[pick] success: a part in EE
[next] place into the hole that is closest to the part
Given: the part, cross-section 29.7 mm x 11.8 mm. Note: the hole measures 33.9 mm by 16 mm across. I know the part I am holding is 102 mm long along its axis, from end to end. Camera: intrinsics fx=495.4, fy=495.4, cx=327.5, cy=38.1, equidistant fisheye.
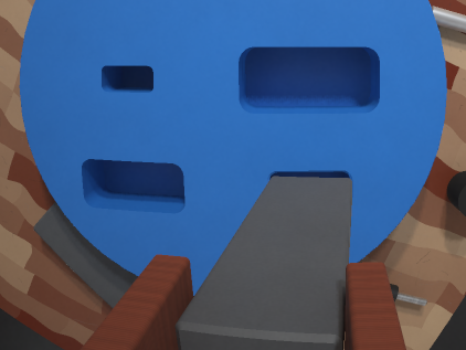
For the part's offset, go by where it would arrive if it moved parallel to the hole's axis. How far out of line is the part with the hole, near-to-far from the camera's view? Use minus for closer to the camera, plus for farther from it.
-7.2 mm

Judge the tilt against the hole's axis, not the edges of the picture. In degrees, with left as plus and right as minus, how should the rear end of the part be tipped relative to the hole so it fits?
-7.3°

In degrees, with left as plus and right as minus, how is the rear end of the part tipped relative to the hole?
+7.3°
